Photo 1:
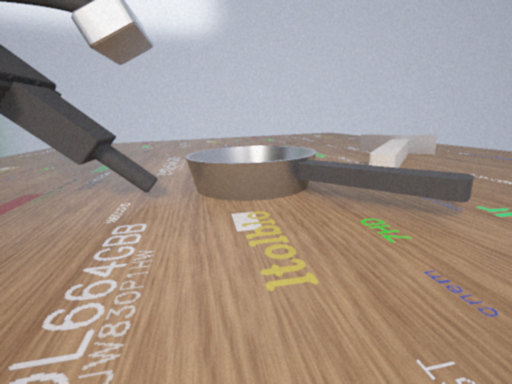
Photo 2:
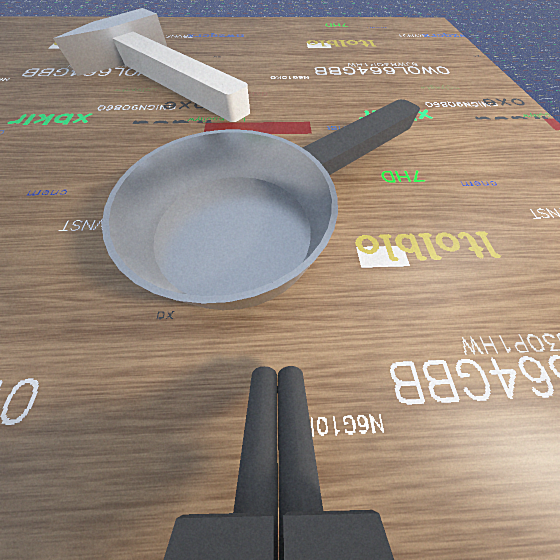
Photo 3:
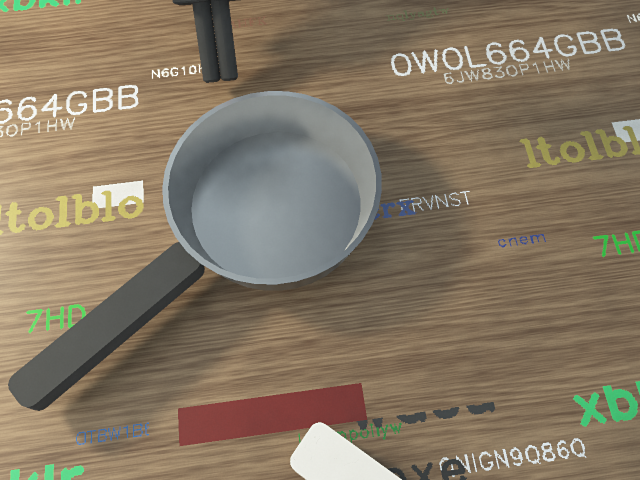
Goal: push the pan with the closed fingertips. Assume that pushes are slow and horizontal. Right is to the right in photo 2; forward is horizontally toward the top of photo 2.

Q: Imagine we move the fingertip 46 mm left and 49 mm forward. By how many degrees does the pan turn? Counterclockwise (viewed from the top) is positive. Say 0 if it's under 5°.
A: -14

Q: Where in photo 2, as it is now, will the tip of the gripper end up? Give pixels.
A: (199, 283)

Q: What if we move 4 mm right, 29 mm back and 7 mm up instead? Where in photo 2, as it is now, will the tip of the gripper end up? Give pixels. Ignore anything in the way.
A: (287, 452)

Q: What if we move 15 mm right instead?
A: (309, 373)

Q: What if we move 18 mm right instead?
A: (314, 374)
